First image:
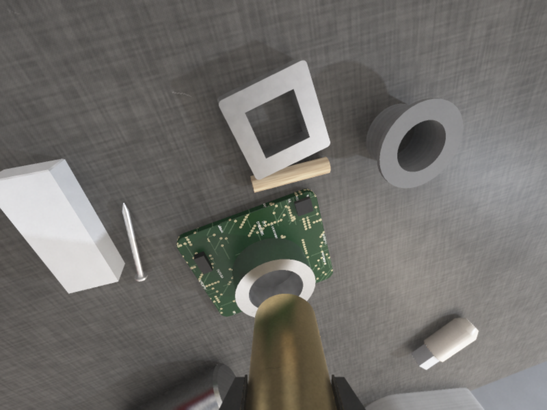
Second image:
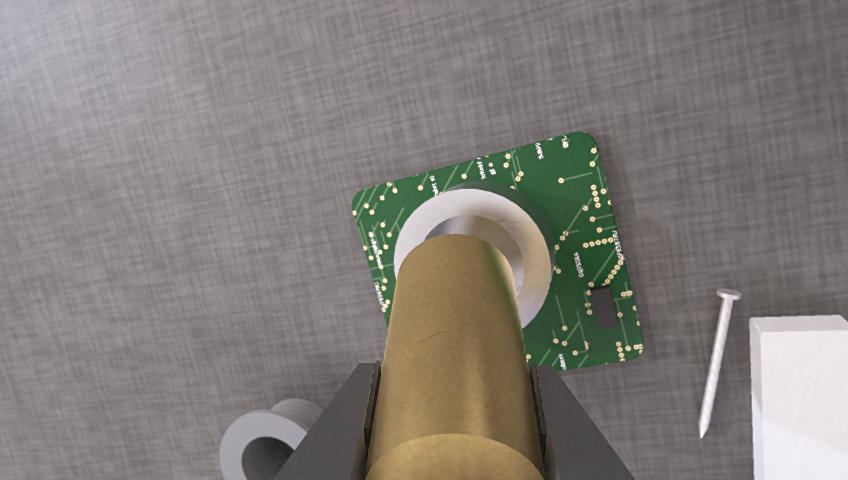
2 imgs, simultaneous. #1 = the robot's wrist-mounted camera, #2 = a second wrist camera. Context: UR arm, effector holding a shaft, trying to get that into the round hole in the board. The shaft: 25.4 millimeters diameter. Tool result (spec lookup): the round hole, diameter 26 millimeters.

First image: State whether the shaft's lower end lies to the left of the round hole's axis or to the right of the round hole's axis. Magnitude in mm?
0 mm
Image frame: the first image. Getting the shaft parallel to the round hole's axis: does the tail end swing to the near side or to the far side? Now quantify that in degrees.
Far side, 18°
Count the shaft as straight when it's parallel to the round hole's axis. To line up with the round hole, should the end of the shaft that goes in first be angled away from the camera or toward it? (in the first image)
toward
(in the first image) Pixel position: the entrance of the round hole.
[276, 290]
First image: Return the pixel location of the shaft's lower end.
[285, 320]
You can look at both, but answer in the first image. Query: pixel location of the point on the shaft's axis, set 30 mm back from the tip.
[289, 387]
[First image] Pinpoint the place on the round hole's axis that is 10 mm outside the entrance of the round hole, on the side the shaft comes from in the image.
[281, 308]
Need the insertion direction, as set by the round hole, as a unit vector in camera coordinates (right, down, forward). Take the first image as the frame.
[-0.22, -0.49, 0.84]
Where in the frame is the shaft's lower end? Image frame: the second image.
[455, 285]
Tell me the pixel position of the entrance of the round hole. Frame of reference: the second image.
[469, 268]
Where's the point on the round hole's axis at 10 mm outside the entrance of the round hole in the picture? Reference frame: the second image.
[460, 279]
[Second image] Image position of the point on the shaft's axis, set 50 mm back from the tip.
[454, 472]
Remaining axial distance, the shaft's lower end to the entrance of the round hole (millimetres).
16 mm
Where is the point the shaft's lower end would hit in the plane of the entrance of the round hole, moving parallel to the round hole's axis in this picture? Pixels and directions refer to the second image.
[469, 267]
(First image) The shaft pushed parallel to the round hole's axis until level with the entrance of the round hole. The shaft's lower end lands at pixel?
[276, 291]
